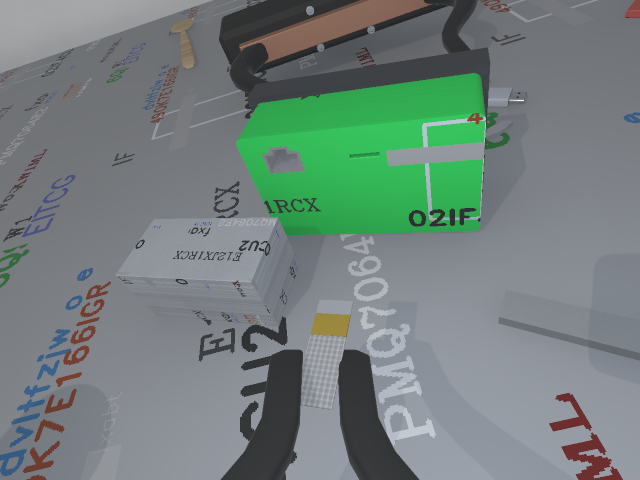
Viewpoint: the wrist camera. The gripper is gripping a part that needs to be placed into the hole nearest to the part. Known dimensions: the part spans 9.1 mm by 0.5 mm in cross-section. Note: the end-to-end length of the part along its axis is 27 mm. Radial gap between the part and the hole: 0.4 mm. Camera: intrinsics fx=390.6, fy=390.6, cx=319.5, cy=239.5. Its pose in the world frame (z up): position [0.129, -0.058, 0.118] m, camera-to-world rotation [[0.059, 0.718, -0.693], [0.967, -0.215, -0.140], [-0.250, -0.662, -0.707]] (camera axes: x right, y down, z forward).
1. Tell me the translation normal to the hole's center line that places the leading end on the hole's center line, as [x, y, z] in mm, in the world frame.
[0.3, 1.1, 5.5]
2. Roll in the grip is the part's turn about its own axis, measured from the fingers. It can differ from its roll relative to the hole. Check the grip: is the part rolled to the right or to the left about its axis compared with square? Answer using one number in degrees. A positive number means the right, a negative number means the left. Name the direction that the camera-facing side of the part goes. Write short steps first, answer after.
Across its leading end, its midline runs from (319, 300) to (353, 301)
Square in the fingers, that would run from (319, 297) to (353, 304)
So it's rolled about 16° to the left
=> -16
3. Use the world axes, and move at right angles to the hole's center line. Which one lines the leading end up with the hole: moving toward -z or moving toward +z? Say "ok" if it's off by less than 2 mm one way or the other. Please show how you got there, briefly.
Move to the right ≈ -0.7 mm, along [0.25, 0.91, -0.33]
Move away from the viewer ≈ -5.6 mm, along [-0.09, -0.32, -0.94]
z: -0.7 × -0.33 + -5.6 × -0.94 = 5.5 mm
=> +z
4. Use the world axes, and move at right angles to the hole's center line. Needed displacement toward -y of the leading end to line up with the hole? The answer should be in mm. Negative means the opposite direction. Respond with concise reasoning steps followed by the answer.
Move to the right ≈ -0.7 mm, along [0.25, 0.91, -0.33]
Move away from the viewer ≈ -5.6 mm, along [-0.09, -0.32, -0.94]
y: -0.7 × 0.91 + -5.6 × -0.32 = 1.2 mm
=> -1.2
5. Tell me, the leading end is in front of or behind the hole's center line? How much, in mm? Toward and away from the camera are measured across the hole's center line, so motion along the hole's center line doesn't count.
behind, 5.6 mm
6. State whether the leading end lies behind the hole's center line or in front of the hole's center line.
behind
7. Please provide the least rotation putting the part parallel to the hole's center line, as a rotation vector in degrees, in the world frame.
[0, 0, 1]
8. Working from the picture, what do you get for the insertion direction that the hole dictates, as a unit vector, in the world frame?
[-0.96, 0.27, 0.00]
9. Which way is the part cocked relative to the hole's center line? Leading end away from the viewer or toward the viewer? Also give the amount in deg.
toward, 1°
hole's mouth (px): (364, 155)
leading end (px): (336, 300)
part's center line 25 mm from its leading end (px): (314, 397)
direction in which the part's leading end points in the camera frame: [0.22, -0.75, 0.62]
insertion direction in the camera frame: [0.20, -0.75, 0.63]
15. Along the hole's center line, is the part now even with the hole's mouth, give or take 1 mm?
no
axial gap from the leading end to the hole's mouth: 53.8 mm
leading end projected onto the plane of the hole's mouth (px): (363, 169)
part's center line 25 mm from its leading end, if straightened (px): (316, 397)
